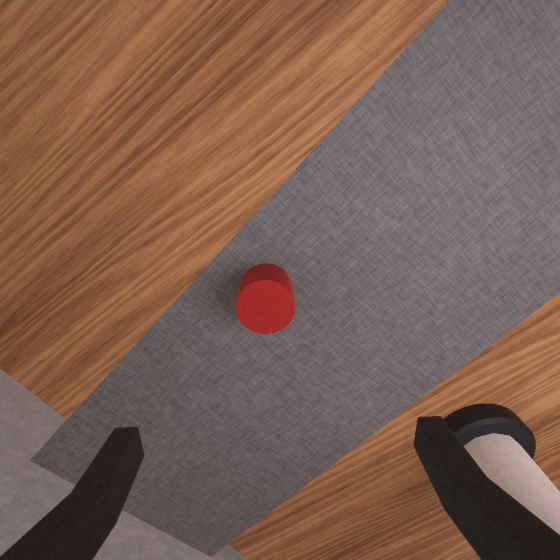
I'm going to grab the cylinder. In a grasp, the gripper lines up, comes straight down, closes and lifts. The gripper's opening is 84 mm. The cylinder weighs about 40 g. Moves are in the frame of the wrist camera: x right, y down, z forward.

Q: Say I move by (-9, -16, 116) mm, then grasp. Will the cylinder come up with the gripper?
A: No.

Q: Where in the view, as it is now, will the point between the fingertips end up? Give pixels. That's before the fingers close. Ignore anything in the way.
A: (266, 330)

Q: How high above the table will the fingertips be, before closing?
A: 49 mm

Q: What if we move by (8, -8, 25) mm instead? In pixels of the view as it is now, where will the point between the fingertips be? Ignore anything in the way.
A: (299, 386)

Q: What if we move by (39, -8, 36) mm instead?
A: (373, 377)

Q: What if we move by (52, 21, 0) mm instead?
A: (447, 504)
